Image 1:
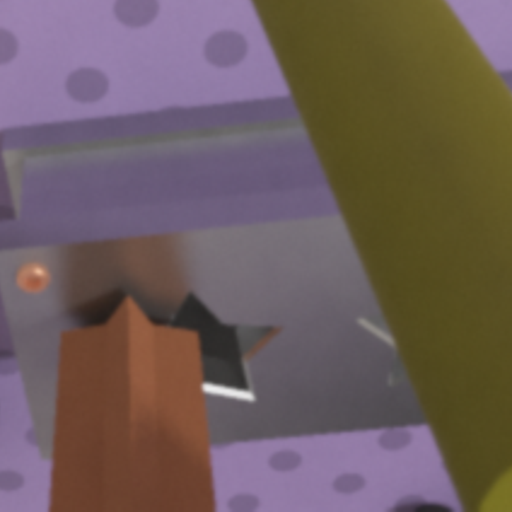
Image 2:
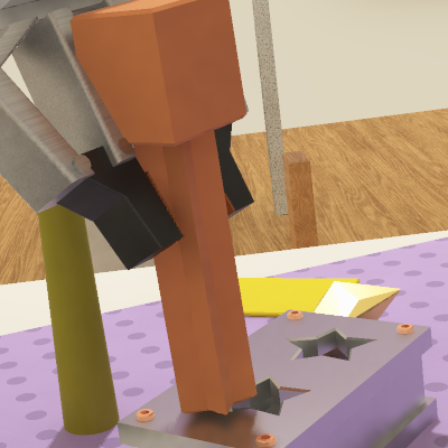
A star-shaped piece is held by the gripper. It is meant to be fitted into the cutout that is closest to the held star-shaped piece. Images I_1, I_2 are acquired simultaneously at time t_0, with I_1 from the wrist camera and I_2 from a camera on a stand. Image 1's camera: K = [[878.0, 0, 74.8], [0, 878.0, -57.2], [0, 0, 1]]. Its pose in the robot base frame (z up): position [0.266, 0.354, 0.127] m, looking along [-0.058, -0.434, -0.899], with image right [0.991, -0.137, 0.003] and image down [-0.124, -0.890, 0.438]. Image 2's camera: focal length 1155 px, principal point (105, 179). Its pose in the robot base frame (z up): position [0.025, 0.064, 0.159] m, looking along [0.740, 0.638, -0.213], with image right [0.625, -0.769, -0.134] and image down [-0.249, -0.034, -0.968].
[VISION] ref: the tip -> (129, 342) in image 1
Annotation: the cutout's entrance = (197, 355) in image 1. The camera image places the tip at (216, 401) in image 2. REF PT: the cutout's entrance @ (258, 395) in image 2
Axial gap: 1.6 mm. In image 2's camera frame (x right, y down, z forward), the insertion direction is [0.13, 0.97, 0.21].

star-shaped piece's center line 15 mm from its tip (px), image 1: (130, 431)
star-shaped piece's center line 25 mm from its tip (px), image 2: (201, 315)
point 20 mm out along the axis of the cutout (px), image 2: (250, 326)
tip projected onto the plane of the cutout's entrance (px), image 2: (217, 407)
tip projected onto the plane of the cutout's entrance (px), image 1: (128, 334)

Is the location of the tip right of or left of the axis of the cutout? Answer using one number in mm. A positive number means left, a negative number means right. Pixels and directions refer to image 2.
11.2

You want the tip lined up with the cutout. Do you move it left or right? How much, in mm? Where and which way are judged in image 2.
right, 11.2 mm

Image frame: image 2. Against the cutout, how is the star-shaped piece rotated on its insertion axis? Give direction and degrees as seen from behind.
Clockwise 6°

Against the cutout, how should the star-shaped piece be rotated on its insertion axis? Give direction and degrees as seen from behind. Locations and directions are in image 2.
Anticlockwise 6°

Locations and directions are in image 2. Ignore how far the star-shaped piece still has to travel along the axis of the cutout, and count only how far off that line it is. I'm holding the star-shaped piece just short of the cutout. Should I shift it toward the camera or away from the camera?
I should shift it away from the camera.

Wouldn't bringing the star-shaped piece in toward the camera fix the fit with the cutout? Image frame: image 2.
No

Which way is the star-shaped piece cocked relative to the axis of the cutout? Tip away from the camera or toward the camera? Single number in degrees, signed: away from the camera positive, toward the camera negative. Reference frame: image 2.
1

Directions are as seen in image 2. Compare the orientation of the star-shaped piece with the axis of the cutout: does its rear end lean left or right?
left
